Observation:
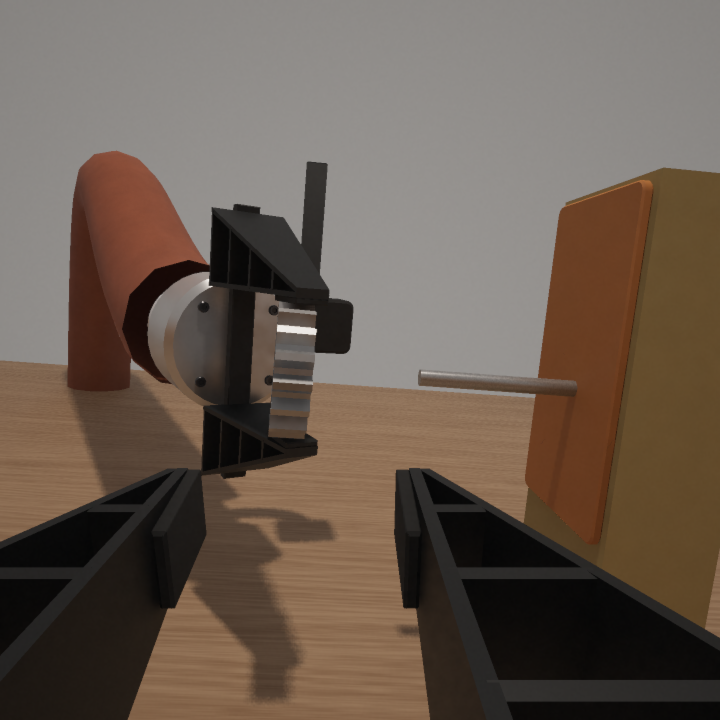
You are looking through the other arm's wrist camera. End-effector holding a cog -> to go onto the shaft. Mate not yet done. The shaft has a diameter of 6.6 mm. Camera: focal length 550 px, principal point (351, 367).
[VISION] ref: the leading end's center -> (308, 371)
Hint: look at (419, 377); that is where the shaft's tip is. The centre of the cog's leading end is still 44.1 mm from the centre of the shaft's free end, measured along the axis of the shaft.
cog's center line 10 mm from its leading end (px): (281, 369)
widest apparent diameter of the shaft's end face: 16 px
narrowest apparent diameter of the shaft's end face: 3 px
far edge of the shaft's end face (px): (417, 377)
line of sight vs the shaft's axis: 80°
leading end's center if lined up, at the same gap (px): (309, 369)
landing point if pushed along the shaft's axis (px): (427, 380)
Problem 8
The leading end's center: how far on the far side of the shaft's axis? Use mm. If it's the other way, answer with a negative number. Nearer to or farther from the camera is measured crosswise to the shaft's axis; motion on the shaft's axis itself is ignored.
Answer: -17
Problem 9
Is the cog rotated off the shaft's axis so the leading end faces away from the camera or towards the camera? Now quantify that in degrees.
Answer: away, 5°
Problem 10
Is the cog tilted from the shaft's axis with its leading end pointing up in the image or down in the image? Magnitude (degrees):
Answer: 0°
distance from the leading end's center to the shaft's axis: 17 mm
